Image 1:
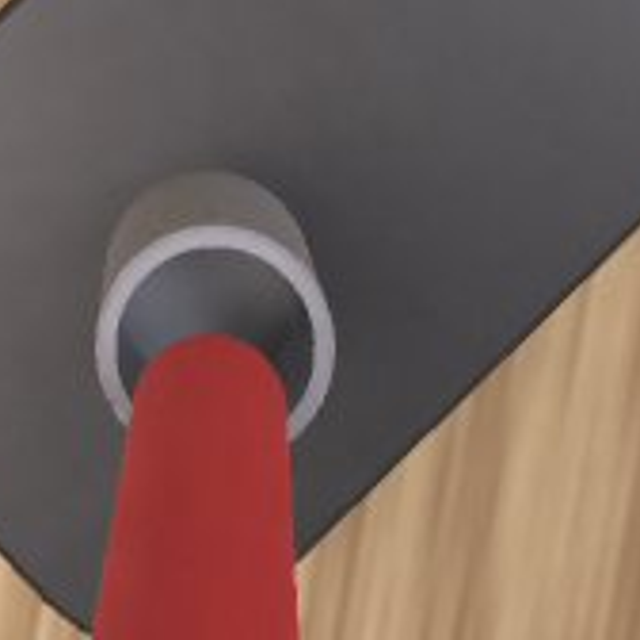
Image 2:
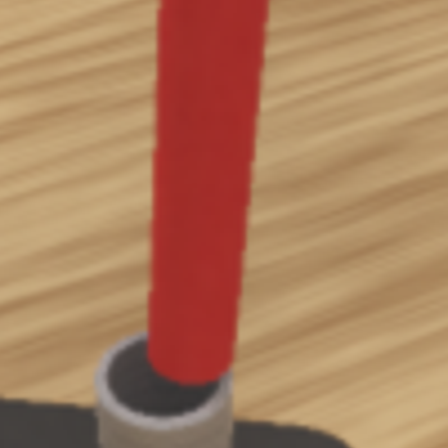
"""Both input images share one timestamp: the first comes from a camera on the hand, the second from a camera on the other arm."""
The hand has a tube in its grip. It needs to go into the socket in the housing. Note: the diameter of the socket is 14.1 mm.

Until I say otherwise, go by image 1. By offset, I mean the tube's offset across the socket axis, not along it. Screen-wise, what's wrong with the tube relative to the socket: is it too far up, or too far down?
It's too far down on the screen.

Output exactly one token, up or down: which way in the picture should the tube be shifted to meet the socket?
up

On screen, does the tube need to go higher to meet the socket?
Yes

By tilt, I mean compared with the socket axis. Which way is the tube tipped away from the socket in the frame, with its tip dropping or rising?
rising

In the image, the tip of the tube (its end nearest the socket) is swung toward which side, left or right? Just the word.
right
